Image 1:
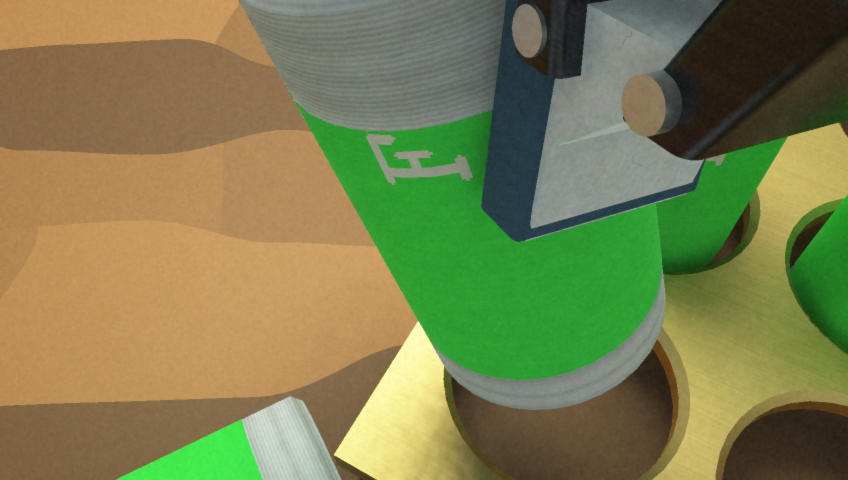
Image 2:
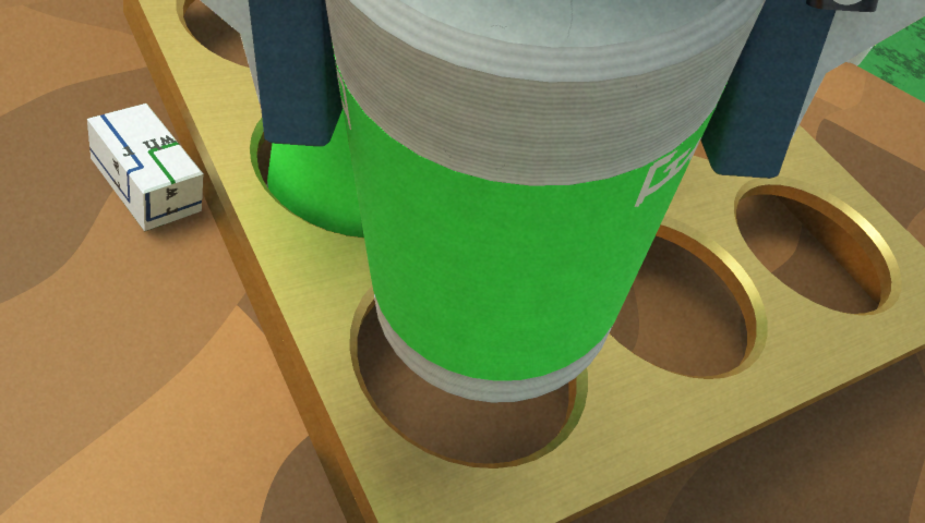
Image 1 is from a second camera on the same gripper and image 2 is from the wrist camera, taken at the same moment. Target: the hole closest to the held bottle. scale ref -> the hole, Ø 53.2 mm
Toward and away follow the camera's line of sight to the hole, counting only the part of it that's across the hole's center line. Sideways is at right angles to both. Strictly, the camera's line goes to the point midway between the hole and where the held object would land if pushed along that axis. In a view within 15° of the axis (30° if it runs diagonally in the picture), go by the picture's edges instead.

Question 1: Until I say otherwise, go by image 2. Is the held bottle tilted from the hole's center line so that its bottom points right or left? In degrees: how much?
8.6° right
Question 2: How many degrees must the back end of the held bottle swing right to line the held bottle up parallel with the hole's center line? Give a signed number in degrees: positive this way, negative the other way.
+8.6
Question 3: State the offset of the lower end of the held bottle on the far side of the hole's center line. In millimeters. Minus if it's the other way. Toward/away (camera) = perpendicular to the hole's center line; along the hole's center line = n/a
-9.2
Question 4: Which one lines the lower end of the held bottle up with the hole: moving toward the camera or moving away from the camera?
away
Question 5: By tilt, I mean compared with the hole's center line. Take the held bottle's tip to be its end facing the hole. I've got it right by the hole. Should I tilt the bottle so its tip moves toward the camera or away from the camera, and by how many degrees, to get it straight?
Tip toward the camera, 16.7°
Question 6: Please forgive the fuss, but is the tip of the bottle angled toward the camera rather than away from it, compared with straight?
No
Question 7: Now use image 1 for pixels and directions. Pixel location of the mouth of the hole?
[565, 377]
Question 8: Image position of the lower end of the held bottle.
[543, 308]
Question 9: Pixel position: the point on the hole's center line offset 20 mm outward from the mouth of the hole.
[580, 337]
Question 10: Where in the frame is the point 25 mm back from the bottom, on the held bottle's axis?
[517, 227]
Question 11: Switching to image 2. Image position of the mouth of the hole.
[472, 352]
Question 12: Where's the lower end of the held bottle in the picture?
[494, 291]
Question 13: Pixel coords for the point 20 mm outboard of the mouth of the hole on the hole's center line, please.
[499, 301]
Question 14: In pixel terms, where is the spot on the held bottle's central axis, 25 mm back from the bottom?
[503, 223]
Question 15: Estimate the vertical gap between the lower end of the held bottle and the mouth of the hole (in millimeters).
31.9
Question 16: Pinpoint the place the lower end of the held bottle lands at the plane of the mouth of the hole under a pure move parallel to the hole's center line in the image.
[450, 377]
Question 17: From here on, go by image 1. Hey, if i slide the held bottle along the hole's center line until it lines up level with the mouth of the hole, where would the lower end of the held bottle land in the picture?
[525, 375]
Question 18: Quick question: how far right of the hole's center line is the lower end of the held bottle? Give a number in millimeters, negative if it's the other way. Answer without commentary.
-8.8
